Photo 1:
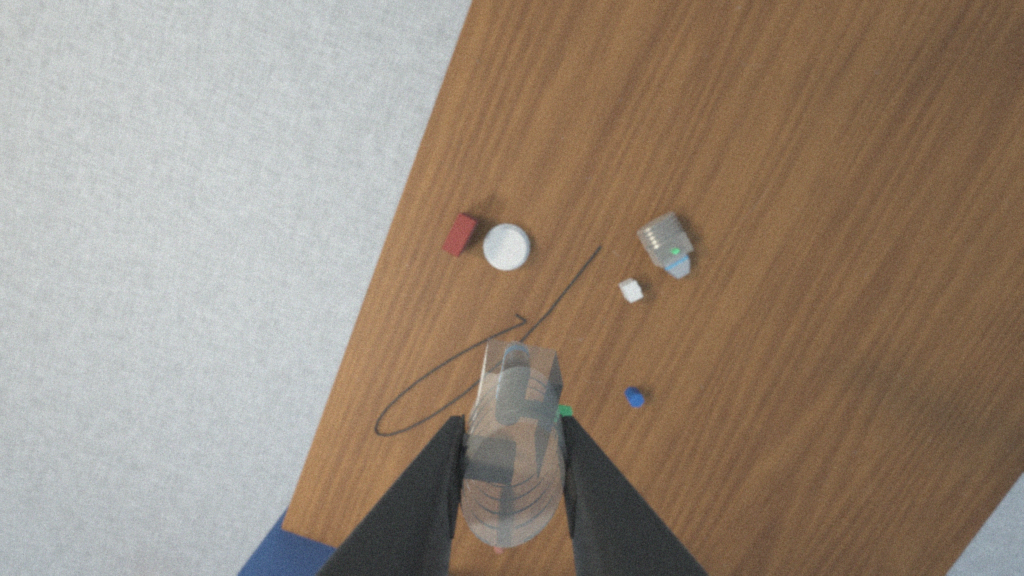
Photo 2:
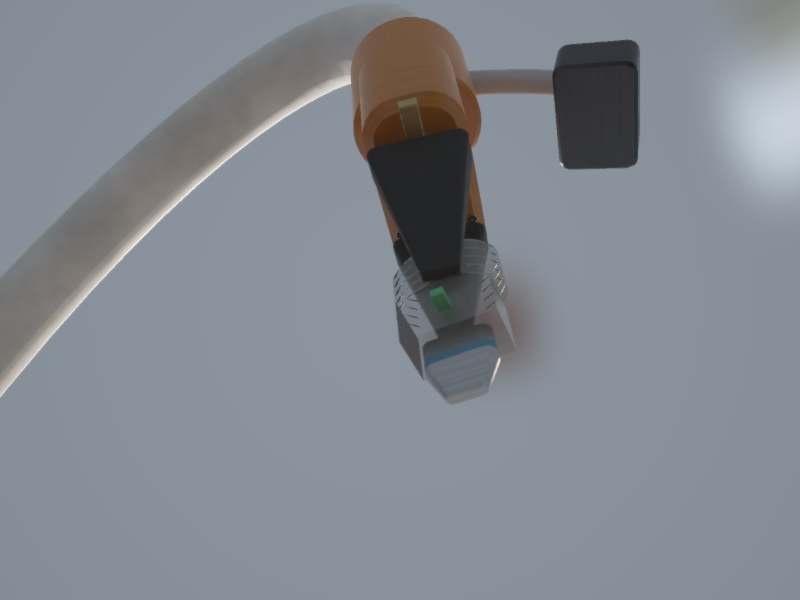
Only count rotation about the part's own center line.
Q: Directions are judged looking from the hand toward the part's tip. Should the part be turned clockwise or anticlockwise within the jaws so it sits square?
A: anticlockwise
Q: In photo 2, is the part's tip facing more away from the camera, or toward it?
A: toward
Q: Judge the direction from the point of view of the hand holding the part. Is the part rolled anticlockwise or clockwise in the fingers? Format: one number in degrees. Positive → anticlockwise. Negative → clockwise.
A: -11
